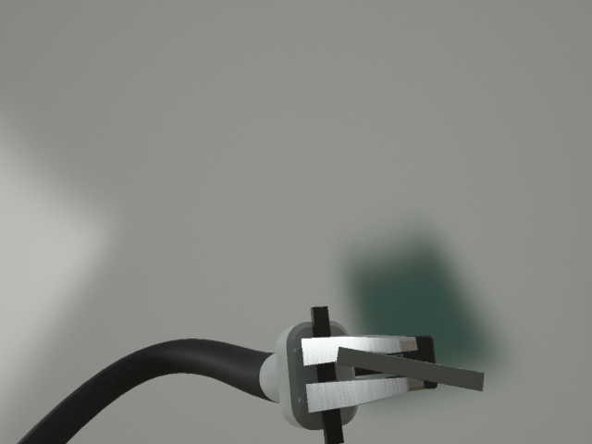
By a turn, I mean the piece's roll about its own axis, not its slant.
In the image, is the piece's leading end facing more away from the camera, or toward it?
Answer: Toward

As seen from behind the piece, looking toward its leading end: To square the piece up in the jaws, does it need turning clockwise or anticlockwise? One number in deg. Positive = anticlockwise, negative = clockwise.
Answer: -16
